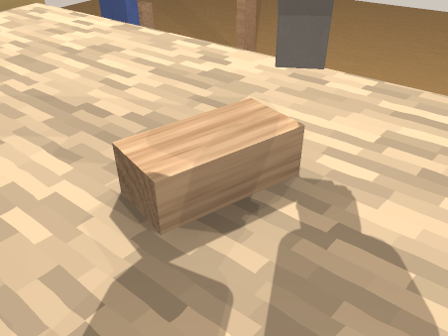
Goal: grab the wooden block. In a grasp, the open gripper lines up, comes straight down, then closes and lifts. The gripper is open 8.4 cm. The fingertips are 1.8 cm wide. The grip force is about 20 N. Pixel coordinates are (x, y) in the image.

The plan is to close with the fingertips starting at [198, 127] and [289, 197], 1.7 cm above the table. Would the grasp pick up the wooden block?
Yes.
